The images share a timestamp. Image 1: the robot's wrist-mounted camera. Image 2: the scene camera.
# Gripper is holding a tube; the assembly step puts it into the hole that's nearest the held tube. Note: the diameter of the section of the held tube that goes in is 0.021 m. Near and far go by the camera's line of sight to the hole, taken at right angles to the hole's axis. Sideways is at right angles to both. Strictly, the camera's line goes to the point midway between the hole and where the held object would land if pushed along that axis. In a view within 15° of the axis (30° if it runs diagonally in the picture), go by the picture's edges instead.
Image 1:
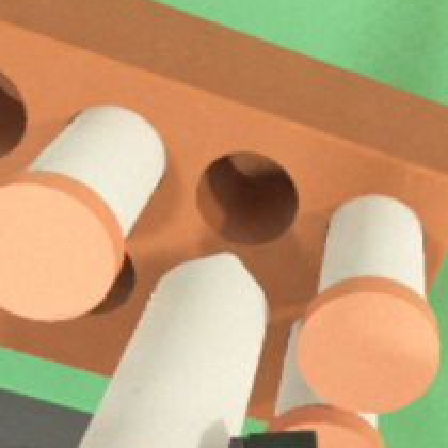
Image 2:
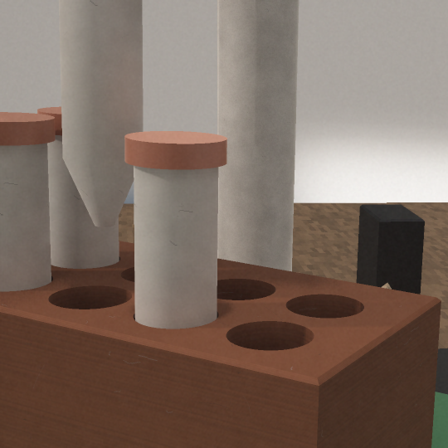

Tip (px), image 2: (104, 225)
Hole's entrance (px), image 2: (90, 297)
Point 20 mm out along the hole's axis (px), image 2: (89, 226)
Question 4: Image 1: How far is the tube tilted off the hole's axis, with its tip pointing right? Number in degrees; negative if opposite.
0
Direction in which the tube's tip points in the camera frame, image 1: [-0.03, -0.46, 0.89]
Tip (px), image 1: (226, 264)
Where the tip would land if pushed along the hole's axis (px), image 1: (240, 225)
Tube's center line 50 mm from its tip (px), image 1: (174, 410)
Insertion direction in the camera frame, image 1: [-0.03, -0.46, 0.89]
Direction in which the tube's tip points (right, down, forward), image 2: [-0.05, 0.98, 0.21]
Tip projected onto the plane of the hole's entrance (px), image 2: (105, 291)
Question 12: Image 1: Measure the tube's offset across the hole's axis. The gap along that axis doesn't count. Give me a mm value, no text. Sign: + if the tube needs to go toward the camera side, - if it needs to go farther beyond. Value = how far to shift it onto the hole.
6.2
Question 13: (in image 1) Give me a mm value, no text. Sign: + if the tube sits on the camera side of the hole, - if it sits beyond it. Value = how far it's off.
-6.2
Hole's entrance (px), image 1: (247, 199)
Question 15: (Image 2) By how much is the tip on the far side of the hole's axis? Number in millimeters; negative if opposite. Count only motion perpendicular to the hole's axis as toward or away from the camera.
+4.9
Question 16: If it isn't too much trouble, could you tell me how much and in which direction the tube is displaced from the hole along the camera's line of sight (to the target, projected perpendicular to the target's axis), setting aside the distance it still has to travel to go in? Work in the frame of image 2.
4.9 mm away from the camera
